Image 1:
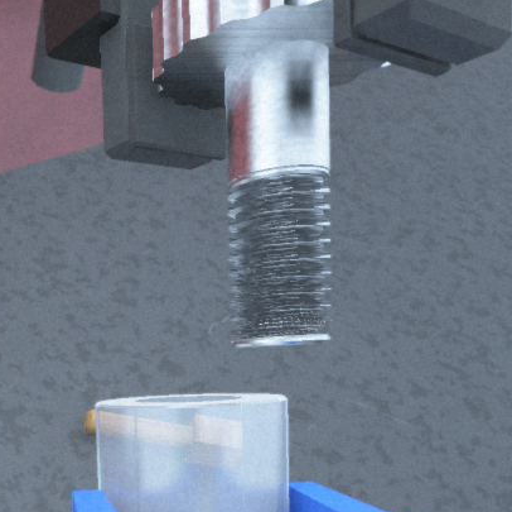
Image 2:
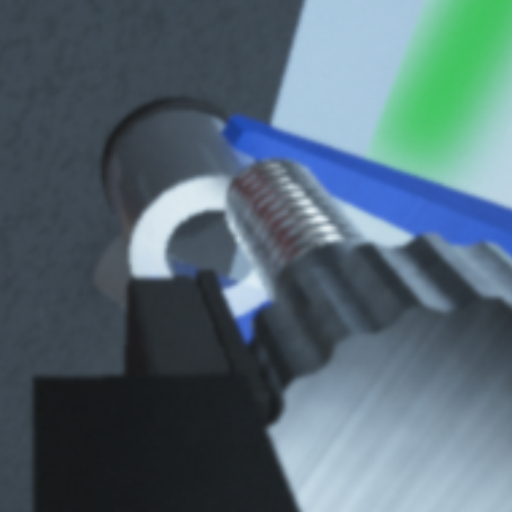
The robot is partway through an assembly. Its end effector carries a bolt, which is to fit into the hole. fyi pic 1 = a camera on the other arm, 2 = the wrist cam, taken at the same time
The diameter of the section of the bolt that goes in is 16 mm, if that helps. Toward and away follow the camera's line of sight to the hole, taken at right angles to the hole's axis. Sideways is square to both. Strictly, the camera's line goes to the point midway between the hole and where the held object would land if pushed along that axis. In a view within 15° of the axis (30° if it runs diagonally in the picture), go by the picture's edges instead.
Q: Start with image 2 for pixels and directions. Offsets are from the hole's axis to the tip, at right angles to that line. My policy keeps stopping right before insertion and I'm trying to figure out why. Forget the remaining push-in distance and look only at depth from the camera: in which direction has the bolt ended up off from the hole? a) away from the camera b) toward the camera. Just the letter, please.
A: b
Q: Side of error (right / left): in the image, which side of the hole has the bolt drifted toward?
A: Right
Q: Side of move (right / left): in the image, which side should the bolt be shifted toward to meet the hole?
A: Left
